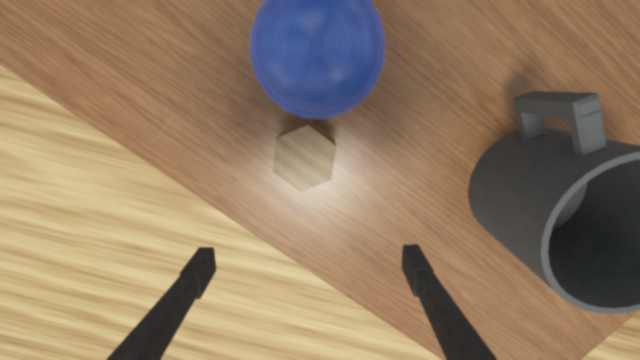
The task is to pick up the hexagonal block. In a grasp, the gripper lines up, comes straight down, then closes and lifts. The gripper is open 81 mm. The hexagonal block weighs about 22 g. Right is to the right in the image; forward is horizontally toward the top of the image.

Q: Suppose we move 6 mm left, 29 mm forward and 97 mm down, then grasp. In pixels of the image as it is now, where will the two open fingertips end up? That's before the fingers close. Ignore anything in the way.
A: (245, 151) and (363, 149)

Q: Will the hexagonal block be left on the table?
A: No.
